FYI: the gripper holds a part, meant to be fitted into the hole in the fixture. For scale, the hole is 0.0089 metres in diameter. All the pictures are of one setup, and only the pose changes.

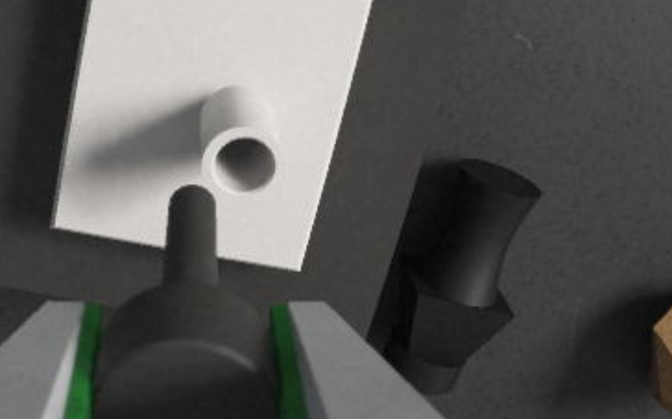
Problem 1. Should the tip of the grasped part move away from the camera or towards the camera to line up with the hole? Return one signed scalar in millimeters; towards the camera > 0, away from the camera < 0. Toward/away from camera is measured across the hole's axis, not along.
3.7
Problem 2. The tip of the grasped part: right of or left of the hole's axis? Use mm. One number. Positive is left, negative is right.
8.1
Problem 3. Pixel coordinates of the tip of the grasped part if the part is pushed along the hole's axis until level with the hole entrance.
[192, 192]

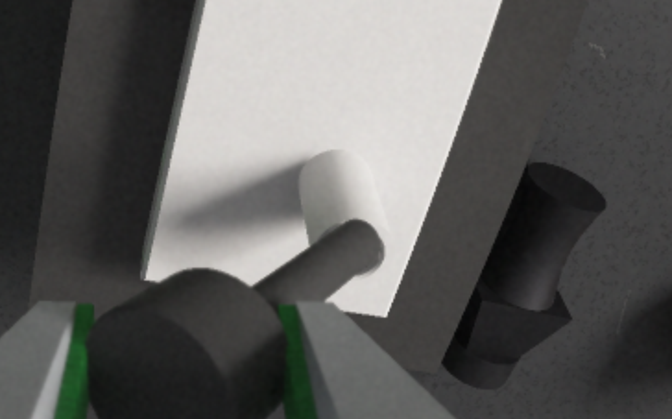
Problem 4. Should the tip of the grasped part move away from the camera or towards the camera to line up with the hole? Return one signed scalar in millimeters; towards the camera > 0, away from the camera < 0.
-3.9
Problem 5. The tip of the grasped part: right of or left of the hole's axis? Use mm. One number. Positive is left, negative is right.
-1.2
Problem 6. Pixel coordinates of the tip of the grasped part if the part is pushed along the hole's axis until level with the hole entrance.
[355, 231]

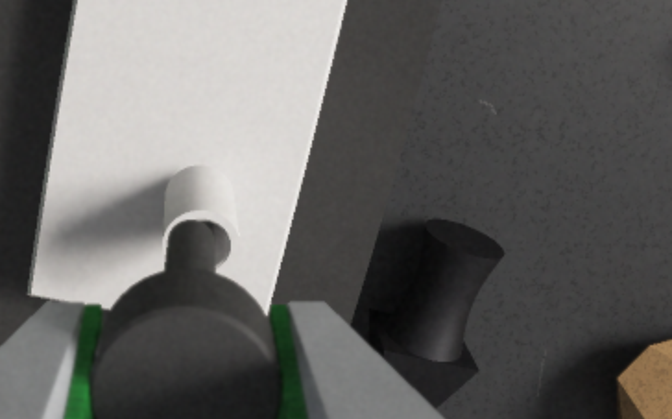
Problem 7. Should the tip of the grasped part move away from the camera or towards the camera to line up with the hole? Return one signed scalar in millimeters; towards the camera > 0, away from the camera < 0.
-5.8
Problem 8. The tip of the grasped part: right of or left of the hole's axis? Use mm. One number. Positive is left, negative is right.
1.6
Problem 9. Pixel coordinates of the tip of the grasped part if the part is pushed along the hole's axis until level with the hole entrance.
[190, 213]

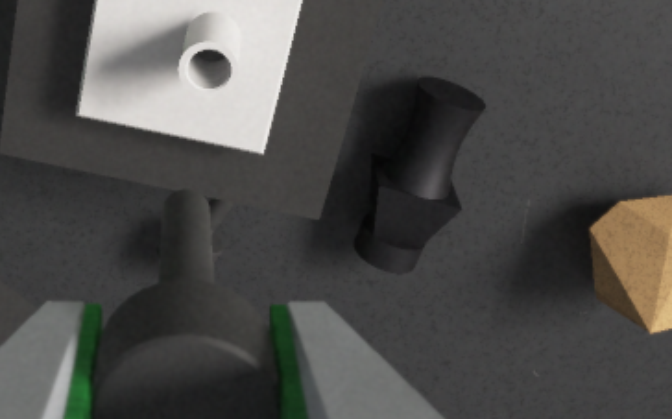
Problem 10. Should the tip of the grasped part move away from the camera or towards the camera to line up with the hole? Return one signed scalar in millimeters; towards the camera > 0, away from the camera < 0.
-1.6
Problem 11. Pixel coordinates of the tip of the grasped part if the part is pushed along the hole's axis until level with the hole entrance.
[208, 62]

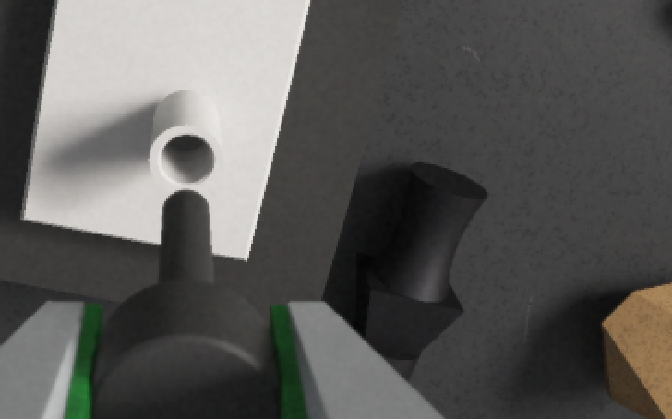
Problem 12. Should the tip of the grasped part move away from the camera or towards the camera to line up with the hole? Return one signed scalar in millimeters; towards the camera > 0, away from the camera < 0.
0.0
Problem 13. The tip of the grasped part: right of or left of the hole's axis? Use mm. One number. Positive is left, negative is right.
0.0
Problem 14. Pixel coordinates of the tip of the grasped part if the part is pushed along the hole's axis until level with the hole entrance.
[186, 160]

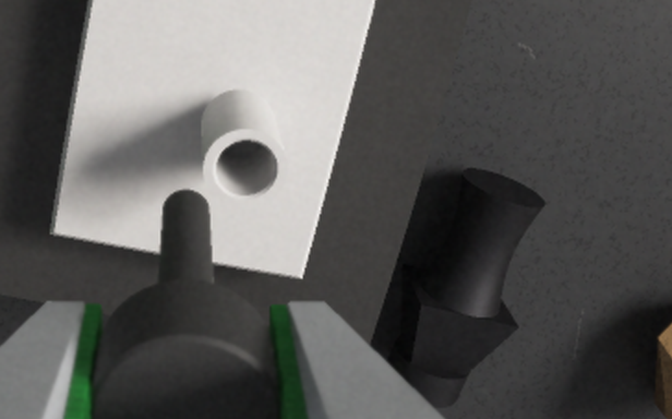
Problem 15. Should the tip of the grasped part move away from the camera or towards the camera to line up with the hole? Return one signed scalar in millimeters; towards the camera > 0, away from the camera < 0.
4.7
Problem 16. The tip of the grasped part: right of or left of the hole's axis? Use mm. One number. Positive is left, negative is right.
9.3
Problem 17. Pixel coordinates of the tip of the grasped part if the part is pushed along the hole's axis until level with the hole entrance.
[186, 203]
